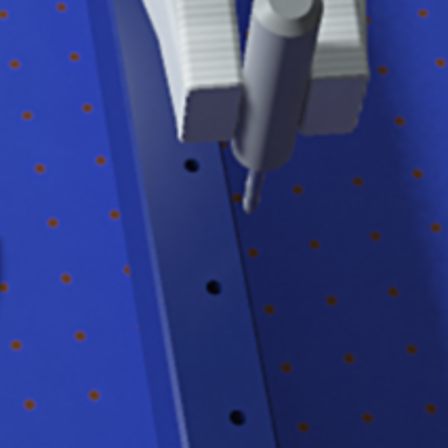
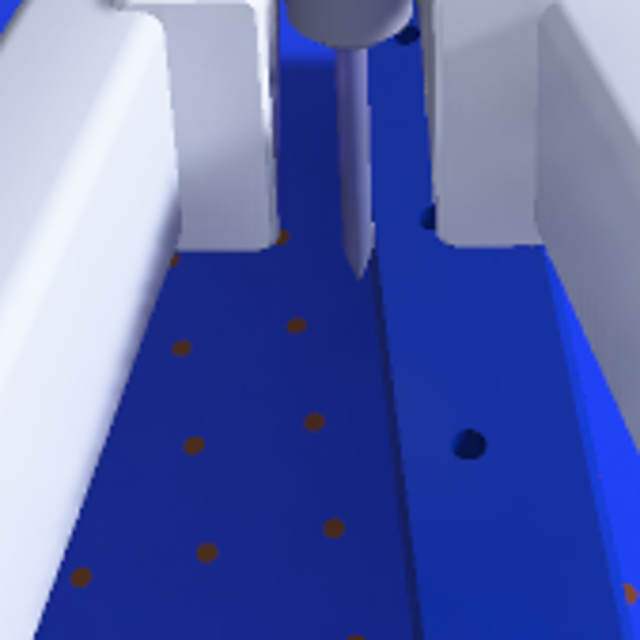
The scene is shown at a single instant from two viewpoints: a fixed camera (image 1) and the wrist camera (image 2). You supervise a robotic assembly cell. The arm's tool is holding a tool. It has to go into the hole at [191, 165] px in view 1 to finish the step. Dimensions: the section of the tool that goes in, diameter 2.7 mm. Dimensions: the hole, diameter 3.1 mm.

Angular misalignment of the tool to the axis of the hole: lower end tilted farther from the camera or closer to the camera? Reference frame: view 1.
farther
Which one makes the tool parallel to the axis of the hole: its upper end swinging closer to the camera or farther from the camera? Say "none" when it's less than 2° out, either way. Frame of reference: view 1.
farther
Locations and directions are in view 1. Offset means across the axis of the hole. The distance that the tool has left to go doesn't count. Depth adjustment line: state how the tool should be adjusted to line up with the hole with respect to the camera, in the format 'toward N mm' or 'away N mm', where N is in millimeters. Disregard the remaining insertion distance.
away 9.9 mm
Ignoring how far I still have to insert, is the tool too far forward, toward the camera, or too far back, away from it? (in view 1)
It's too far forward.
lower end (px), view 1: (249, 213)
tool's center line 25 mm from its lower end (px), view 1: (260, 157)
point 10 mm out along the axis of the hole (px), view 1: (200, 138)
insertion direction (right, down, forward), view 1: [-0.04, 0.52, 0.86]
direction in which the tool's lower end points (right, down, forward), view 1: [0.07, 0.42, 0.90]
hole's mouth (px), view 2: (468, 444)
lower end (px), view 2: (359, 278)
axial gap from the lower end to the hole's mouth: 6.3 mm
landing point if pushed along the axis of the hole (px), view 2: (368, 322)
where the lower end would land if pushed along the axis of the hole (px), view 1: (243, 230)
